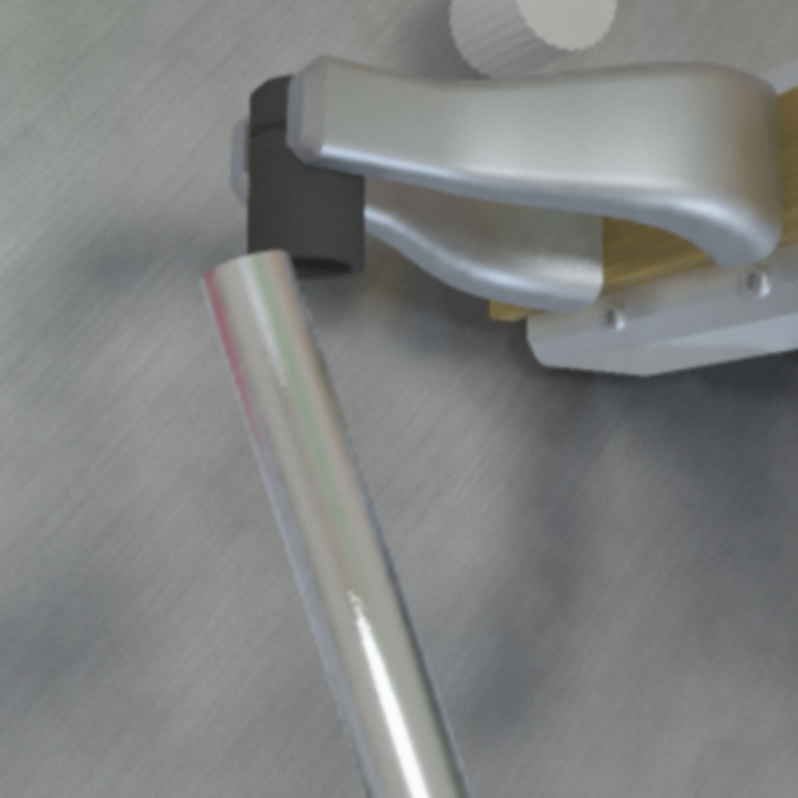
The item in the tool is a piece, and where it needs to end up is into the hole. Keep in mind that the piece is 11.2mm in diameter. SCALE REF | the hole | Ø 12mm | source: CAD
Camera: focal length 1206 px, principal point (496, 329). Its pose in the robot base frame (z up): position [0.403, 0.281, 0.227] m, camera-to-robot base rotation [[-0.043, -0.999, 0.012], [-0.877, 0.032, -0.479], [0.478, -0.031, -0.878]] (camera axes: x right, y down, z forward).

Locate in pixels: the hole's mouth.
(306, 267)

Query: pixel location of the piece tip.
(245, 269)

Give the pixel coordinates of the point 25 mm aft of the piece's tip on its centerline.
(310, 465)

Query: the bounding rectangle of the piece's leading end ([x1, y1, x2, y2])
[200, 250, 290, 287]

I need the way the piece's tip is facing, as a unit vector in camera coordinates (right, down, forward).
[-0.34, -0.93, 0.16]

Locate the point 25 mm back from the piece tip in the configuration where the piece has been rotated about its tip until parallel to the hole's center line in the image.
(241, 478)

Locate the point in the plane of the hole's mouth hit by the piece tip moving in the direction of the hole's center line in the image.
(246, 248)

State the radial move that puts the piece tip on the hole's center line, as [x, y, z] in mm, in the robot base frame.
[-1.9, -10.1, -7.4]

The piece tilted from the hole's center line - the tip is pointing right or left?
left

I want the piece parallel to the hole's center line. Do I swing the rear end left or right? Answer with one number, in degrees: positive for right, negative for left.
-18

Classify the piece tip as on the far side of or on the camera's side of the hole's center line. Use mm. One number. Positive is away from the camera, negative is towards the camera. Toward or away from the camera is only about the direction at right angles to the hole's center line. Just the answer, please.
-10.3

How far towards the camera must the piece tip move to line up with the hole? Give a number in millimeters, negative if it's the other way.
-10.3

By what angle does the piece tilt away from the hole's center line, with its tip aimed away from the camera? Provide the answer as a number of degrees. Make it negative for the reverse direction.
4

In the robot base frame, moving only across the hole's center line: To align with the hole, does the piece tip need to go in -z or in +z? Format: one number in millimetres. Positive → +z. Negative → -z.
-7.4

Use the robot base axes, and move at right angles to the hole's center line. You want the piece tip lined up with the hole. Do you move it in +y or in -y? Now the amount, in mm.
10.1 mm -y
